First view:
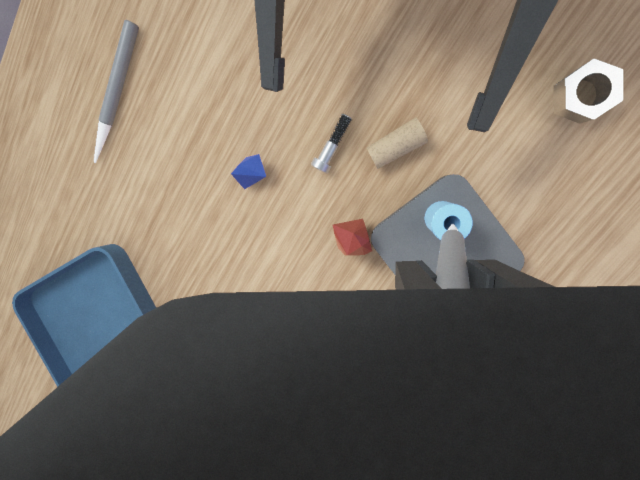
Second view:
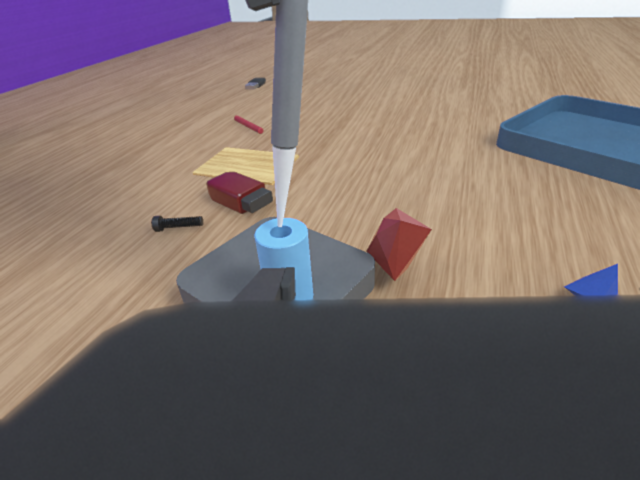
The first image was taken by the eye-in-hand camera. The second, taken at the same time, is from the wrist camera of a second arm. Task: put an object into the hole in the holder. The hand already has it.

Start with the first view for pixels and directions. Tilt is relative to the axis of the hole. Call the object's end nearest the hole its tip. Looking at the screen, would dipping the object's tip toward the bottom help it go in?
Yes
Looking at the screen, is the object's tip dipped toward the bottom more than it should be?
No
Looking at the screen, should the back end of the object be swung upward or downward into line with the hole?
upward
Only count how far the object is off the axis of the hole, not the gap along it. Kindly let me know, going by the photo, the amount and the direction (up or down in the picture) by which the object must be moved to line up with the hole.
Up, 1 mm
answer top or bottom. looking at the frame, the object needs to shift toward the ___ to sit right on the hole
top
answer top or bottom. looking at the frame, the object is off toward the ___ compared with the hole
bottom
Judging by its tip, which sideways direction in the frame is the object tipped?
Right
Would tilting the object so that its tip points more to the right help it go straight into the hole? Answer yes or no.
no
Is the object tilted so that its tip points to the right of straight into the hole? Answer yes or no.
yes
